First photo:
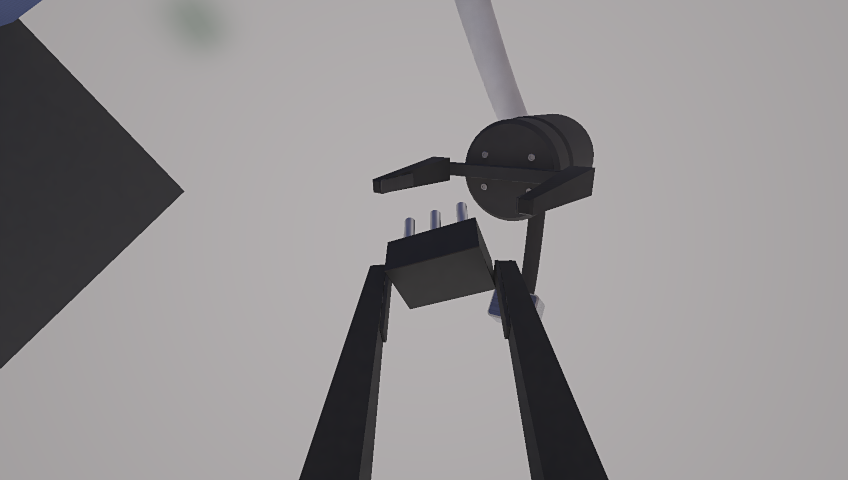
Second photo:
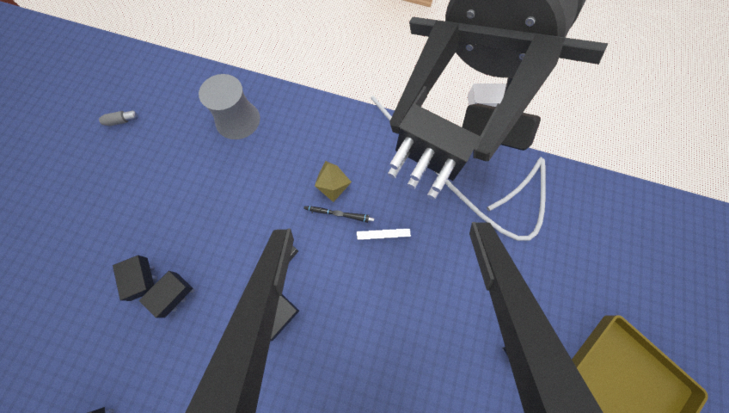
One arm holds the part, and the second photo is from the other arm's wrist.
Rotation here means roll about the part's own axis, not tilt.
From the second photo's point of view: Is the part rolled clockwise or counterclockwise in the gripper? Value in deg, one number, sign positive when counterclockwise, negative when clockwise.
-18
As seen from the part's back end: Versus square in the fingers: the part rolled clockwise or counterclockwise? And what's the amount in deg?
18° counterclockwise
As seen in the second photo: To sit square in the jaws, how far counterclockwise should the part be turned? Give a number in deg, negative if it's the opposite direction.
18
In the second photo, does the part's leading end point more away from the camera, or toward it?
Toward
